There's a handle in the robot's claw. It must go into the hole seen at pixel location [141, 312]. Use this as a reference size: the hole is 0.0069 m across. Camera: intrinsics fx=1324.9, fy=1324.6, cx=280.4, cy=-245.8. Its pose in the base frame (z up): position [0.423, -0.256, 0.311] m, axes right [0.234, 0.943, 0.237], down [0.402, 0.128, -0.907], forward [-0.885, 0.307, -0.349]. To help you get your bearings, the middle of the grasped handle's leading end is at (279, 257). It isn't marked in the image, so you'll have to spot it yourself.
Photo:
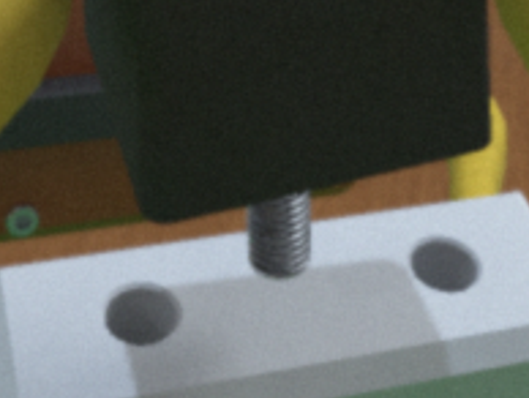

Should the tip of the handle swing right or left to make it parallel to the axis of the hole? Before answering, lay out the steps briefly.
Tip at (279, 257)
20 mm back along its center line: (274, 79)
If it were straight, that would be at (302, 80)
The difference has a component of 27.7 px left
At about 11.56 px/mm, that's 27.7 / 11.56 = 2.4 mm
Its back end leans asin(2.4 / 20) = 7° that way, so its tip points right
Answer: left
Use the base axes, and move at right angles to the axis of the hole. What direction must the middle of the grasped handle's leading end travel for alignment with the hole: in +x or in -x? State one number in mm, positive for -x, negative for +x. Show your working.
Move right ≈ -12.3 mm, along [0.26, 0.95, 0.14]
Move away from the camera ≈ -0.5 mm, along [-0.96, 0.26, 0.04]
x: -12.3 × 0.26 + -0.5 × -0.96 = -2.7 mm
Answer: +2.7
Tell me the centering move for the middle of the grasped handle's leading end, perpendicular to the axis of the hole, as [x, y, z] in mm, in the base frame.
[-2.7, -11.9, -1.7]
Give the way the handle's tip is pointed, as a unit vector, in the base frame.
[0.03, 0.26, -0.97]
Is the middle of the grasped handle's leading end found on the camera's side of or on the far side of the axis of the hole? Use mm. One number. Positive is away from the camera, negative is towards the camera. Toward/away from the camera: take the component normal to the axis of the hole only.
+0.5
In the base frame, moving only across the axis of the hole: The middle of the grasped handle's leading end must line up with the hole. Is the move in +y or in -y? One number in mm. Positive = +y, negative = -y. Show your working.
Move right ≈ -12.3 mm, along [0.26, 0.95, 0.14]
Move away from the camera ≈ -0.5 mm, along [-0.96, 0.26, 0.04]
y: -12.3 × 0.95 + -0.5 × 0.26 = -11.8 mm
Answer: -11.8
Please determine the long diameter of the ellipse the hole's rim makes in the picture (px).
74
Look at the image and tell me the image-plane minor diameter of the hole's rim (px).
57
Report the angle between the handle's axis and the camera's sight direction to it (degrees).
46
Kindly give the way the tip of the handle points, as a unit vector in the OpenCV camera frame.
[0.02, 0.92, 0.39]
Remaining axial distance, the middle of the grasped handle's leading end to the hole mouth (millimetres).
7.8 mm
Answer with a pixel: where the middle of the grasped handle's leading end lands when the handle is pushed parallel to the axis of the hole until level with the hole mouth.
(271, 321)
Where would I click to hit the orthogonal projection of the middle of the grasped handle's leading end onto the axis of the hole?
(146, 249)
